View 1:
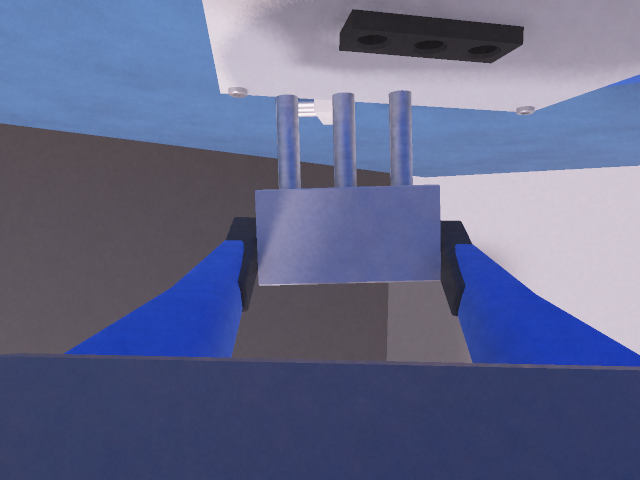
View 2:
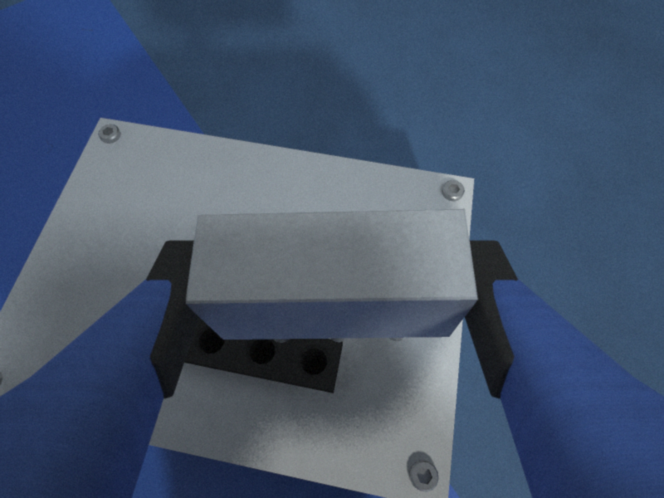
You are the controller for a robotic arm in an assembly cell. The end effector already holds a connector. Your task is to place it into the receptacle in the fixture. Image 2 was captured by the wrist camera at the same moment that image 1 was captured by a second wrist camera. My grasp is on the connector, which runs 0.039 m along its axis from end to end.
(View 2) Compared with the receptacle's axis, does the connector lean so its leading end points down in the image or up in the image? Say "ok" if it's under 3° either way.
ok
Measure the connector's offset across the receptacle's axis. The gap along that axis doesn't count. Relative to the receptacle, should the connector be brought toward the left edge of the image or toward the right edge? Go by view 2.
It should be brought toward the left edge.
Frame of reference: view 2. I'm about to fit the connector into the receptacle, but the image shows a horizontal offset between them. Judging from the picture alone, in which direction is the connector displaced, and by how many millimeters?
Right, 17.2 mm.
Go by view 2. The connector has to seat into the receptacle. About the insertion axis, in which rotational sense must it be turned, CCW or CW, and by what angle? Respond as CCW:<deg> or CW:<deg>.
CW:11
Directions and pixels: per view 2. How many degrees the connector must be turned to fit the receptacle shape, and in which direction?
11° clockwise
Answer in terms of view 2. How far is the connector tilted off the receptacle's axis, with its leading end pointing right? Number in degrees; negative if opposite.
+3
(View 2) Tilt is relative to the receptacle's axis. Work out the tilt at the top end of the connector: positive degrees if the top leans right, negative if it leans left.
-3°
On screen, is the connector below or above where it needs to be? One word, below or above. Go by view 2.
above
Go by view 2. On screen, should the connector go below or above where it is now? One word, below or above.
below
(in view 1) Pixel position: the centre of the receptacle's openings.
(428, 47)
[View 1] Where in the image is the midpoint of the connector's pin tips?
(343, 95)
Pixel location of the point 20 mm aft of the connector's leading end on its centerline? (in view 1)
(345, 190)
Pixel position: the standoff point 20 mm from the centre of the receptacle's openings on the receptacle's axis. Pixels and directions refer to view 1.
(425, 146)
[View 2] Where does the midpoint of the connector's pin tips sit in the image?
(338, 330)
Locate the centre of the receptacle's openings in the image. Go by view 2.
(261, 350)
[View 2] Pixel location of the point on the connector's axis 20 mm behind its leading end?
(335, 300)
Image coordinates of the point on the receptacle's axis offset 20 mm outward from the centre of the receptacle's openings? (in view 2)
(246, 327)
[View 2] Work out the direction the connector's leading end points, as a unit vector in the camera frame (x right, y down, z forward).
[0.05, 0.42, 0.91]
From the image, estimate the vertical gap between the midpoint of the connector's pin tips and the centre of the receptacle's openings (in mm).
9.2
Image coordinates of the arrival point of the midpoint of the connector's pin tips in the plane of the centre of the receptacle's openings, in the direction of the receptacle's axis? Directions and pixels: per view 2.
(338, 341)
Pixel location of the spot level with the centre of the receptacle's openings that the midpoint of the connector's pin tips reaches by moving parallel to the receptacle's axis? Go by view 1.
(344, 50)
